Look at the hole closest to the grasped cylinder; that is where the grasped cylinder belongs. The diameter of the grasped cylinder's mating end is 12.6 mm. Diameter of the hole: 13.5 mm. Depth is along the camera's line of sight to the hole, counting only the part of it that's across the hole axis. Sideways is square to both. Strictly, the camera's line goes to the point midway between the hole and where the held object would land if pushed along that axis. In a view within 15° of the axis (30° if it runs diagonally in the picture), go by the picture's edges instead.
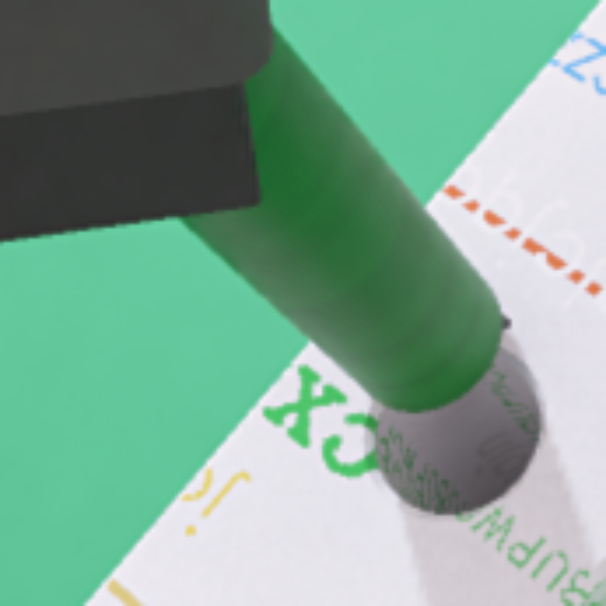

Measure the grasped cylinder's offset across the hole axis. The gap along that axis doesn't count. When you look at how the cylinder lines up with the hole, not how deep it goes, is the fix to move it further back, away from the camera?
No
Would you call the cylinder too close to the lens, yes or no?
No
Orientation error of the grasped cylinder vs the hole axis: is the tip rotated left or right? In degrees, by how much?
right, 2 degrees
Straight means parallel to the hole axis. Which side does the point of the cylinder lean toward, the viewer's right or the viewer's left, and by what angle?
The viewer's right, 2°
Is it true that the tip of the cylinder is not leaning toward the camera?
No
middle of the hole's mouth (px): [454, 429]
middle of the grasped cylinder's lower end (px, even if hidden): [435, 346]
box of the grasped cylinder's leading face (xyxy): [381, 293, 489, 400]
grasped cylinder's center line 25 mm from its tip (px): [289, 192]
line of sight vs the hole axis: 29 degrees
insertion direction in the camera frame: [0.26, 0.35, 0.90]
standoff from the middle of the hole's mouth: 0.0004 m
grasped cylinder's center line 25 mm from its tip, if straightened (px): [309, 193]
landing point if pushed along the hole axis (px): [436, 348]
